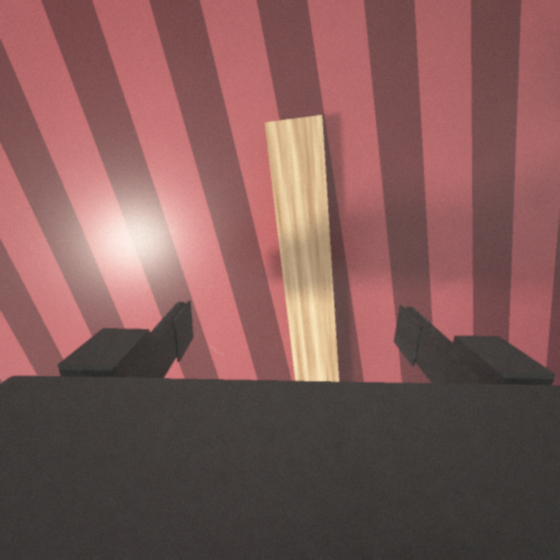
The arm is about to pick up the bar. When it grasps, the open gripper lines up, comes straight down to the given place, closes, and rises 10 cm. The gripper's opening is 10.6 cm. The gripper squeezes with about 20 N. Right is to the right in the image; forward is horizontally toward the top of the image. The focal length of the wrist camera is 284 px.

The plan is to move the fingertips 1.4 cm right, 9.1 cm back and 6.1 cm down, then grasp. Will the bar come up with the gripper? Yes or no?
Yes

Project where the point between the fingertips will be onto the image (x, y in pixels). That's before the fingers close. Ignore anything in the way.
(306, 388)

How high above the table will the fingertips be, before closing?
0.7 cm
